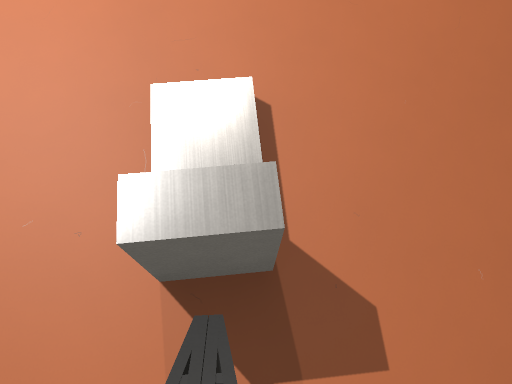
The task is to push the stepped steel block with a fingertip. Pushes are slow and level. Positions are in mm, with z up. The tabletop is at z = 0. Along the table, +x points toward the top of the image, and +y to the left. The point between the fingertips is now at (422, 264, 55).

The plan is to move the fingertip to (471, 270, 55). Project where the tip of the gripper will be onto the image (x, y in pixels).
(197, 166)

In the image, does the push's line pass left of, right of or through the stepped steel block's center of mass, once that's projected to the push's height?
Through it

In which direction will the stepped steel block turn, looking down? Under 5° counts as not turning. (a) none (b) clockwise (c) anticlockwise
a

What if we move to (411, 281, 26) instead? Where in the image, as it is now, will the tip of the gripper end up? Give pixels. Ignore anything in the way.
(165, 371)

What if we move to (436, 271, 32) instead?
(198, 288)

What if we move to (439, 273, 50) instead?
(185, 270)

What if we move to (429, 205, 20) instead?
(384, 316)

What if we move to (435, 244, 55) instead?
(284, 280)

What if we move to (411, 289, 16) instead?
(148, 368)
